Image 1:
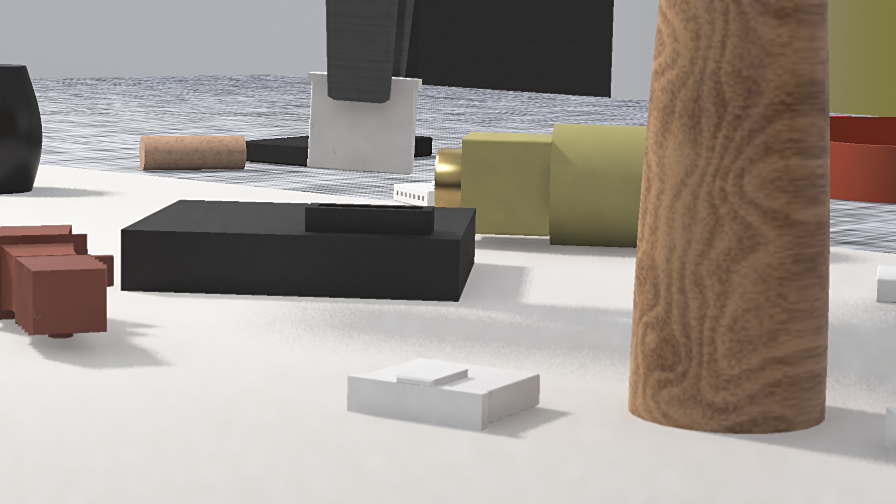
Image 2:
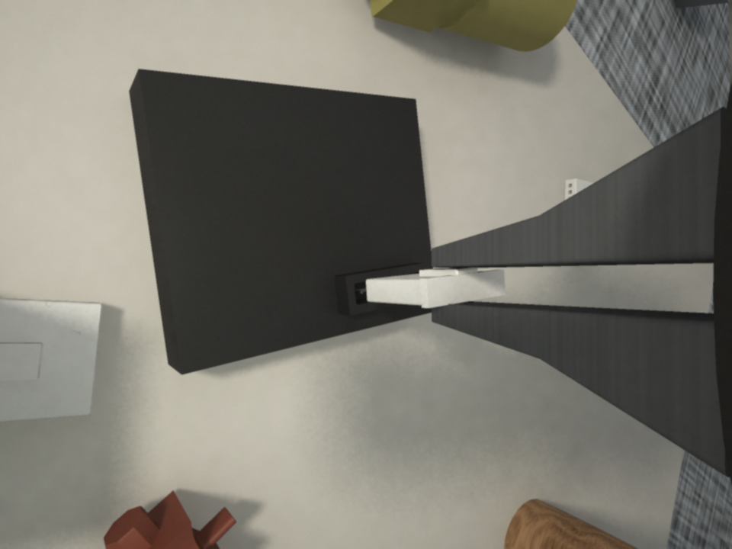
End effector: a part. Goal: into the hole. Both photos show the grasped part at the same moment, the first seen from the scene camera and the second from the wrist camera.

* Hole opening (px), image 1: (370, 206)
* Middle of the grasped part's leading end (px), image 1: (360, 170)
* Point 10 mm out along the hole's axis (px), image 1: (371, 163)
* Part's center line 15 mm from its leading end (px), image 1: (363, 105)
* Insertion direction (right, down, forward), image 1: [-0.02, 0.99, 0.14]
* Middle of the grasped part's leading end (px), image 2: (402, 285)
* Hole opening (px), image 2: (391, 287)
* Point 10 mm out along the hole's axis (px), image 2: (415, 288)
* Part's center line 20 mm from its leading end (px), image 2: (462, 287)
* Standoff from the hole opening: 8.2 mm
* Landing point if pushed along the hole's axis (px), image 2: (383, 285)
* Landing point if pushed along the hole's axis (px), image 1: (359, 205)
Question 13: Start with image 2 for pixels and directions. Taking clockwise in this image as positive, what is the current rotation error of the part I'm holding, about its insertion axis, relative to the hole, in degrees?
+3°
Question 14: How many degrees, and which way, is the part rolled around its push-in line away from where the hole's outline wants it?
3° clockwise.
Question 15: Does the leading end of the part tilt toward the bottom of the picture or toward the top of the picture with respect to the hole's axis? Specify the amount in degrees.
Down, 1 degree
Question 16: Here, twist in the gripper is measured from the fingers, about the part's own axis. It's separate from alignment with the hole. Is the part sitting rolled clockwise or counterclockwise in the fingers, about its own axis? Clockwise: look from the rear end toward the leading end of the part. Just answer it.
Counterclockwise
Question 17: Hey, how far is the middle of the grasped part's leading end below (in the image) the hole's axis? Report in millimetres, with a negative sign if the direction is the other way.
-0.5
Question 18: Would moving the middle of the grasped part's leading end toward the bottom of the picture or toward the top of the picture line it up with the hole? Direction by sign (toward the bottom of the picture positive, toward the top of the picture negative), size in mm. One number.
0.5
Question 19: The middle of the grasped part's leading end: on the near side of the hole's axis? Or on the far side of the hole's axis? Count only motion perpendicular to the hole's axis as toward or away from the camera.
Near side
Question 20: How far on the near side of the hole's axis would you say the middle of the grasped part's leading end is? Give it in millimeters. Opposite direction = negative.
2.7
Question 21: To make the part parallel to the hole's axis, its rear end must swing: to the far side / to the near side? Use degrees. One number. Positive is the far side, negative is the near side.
-2
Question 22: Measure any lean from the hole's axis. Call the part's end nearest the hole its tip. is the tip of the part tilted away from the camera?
no
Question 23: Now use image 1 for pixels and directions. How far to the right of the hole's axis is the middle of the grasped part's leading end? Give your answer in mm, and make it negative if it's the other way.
-2.5
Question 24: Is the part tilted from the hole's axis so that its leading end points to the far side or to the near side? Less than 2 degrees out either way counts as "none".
none
